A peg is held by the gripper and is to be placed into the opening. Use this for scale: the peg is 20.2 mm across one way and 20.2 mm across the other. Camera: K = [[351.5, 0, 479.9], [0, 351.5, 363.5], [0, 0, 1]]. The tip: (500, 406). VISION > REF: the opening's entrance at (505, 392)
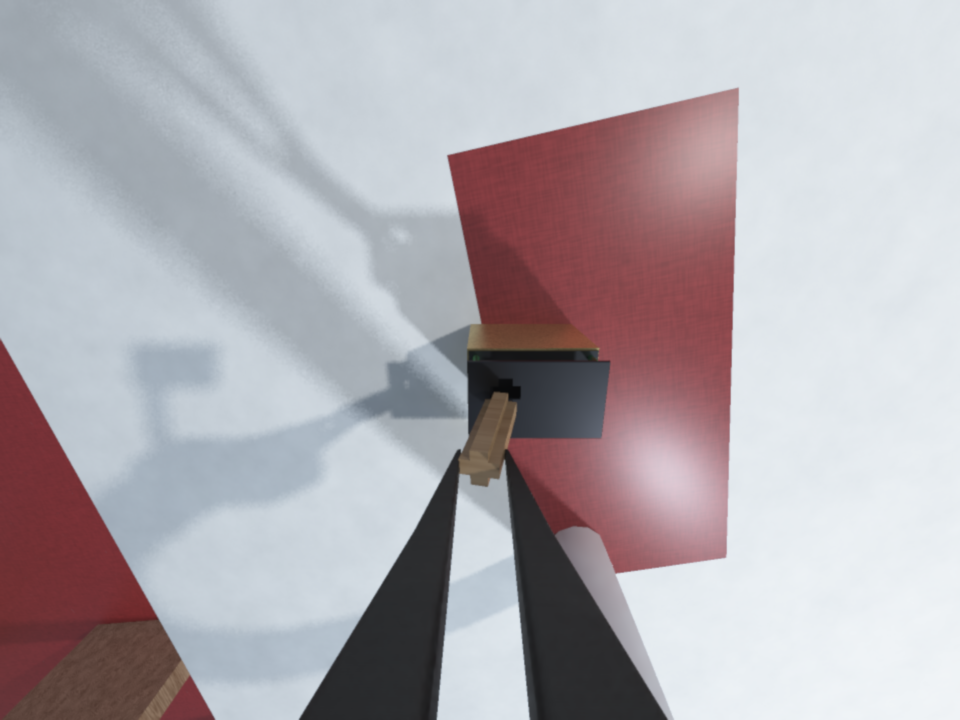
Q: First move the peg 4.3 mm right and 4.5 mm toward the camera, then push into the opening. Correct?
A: Not yet. Swing the peg's rear end 13 degrees right, pivoting on its tip. Then make that move, and guide it straight in.
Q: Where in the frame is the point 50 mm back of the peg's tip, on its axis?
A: (484, 451)
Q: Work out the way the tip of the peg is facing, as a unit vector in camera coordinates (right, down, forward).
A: [0.22, -0.36, 0.91]
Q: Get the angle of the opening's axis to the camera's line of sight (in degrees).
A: 24 degrees
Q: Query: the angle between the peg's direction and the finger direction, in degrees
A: 13 degrees
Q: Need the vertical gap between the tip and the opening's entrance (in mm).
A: 11.2 mm
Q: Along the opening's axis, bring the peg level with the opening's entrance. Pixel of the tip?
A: (500, 399)
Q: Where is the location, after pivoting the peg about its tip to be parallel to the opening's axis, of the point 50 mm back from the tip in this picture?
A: (505, 448)
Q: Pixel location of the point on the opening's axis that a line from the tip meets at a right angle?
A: (506, 399)
